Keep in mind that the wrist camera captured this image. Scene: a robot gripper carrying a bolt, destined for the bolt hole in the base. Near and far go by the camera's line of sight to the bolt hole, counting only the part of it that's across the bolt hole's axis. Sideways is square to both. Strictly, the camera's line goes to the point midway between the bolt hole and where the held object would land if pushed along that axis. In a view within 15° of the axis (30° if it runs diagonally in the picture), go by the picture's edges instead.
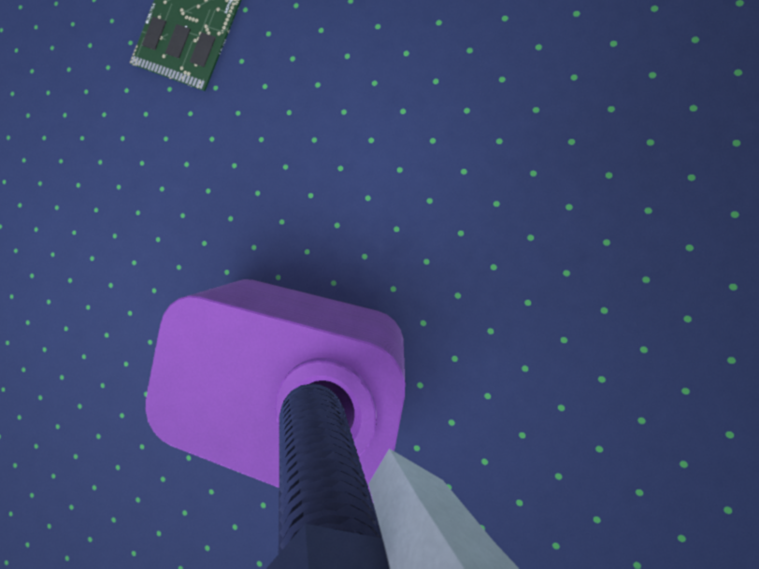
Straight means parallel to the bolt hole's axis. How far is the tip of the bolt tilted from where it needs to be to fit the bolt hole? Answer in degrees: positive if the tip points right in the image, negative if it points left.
-16°
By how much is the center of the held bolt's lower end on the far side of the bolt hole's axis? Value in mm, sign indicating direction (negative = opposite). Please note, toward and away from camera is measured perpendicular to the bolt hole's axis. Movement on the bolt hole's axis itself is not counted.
-6.2
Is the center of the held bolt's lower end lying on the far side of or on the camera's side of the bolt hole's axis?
Camera's side
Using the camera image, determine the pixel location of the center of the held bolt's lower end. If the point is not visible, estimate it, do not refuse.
[311, 414]
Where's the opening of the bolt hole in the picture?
[323, 413]
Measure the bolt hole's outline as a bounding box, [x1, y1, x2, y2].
[294, 382, 354, 444]
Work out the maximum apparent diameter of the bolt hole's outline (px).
64 px
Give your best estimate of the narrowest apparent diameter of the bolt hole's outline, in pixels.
56 px
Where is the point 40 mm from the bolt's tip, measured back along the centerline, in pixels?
[331, 547]
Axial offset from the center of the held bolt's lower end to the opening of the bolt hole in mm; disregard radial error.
17.6 mm
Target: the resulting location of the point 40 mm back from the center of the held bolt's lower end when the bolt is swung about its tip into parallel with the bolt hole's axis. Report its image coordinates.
[258, 524]
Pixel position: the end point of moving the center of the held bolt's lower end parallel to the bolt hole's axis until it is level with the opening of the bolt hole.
[323, 388]
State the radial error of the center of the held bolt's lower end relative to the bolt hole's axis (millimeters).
6.8 mm
